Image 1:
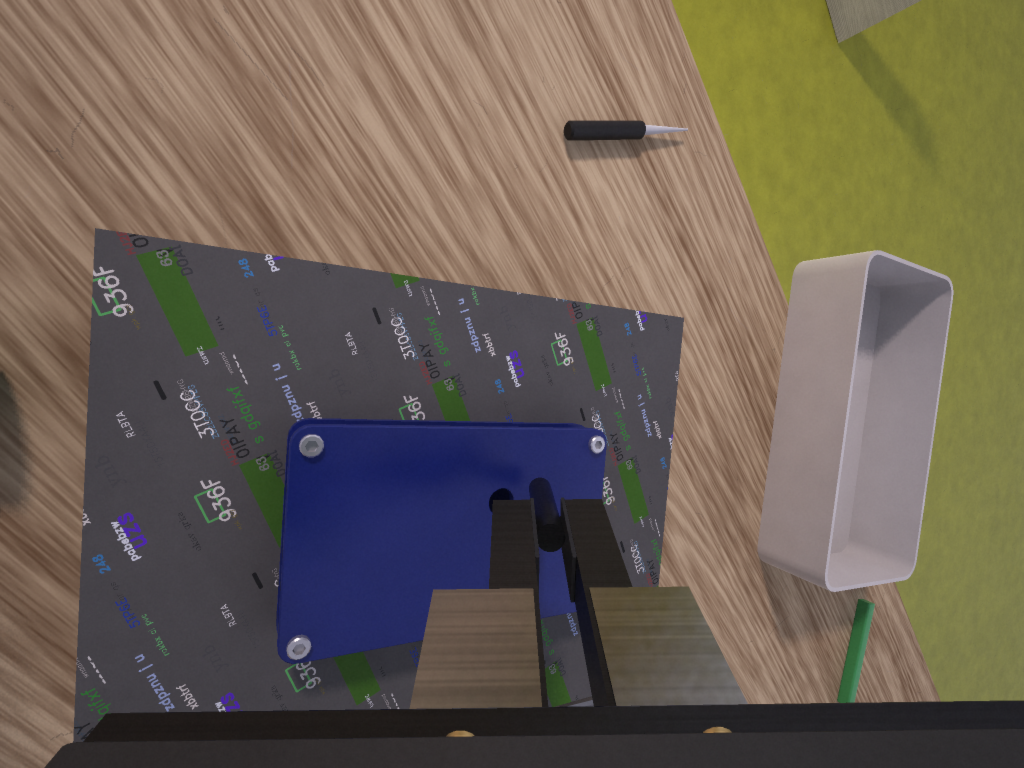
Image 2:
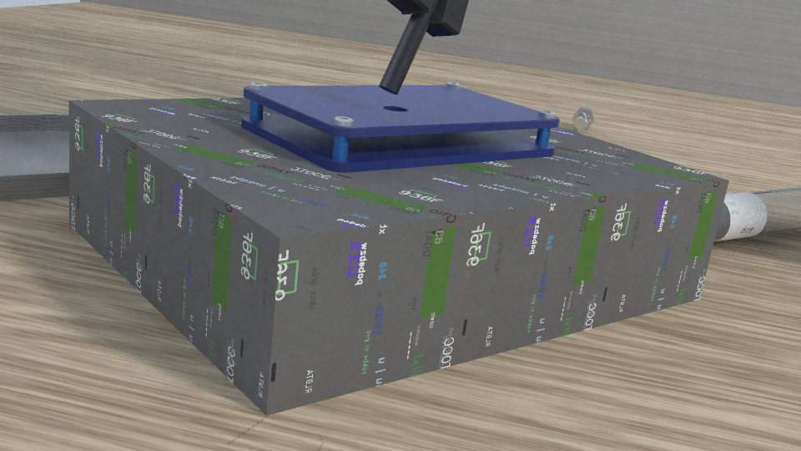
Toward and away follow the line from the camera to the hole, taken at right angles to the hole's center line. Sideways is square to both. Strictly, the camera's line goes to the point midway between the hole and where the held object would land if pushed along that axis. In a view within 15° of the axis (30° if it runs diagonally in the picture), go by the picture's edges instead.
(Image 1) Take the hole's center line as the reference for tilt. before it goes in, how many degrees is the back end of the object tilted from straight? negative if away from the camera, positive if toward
+21°
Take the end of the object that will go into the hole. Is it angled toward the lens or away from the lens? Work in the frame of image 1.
Away from the lens
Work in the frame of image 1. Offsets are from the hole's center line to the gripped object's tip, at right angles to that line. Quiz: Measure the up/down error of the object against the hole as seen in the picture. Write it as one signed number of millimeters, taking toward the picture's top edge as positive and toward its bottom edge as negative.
+10.2 mm
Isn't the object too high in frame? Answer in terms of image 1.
Yes
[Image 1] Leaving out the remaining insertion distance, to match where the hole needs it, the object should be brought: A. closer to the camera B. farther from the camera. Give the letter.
A
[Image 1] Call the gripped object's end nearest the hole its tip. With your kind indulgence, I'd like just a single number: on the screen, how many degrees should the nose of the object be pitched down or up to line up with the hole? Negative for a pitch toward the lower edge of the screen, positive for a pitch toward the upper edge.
-15°
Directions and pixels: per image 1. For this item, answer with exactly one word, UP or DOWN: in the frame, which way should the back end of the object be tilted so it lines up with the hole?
UP
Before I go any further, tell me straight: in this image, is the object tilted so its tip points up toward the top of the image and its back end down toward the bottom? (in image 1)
Yes
